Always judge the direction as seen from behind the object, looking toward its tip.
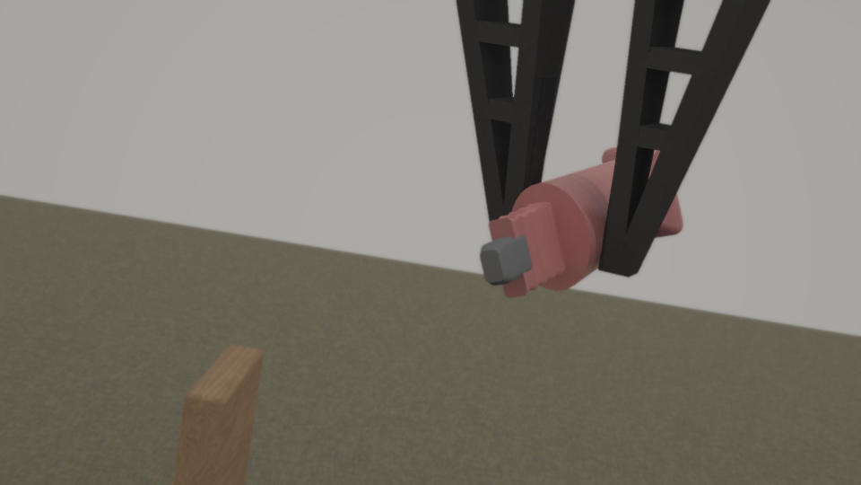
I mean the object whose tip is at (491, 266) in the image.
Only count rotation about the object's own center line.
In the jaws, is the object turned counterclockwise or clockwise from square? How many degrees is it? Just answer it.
clockwise, 21.2°
